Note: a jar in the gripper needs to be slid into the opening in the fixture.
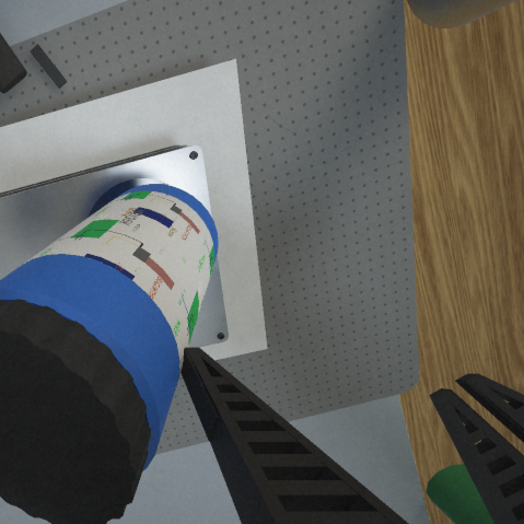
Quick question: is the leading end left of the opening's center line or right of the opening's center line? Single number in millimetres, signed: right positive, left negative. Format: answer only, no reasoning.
4
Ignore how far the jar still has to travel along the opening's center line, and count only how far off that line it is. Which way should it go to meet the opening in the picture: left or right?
Left
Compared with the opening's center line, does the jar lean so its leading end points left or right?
Right
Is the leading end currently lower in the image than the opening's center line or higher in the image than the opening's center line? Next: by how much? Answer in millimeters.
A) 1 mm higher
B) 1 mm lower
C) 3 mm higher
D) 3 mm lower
C
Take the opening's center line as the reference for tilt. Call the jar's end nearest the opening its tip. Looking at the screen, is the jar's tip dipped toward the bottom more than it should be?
No
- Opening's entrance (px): [139, 234]
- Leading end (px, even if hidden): [156, 240]
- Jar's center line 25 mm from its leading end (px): [143, 257]
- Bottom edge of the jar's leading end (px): [153, 289]
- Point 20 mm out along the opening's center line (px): [146, 242]
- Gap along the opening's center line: 27 mm
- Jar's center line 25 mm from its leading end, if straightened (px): [167, 253]
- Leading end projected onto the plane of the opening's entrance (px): [145, 229]
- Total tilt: 27°
